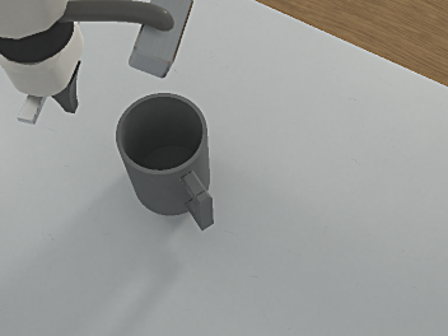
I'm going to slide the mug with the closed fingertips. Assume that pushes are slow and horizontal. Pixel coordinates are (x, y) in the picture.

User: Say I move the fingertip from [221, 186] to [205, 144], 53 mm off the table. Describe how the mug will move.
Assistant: It slides, and turns counterclockwise by about 35° (seen from above).
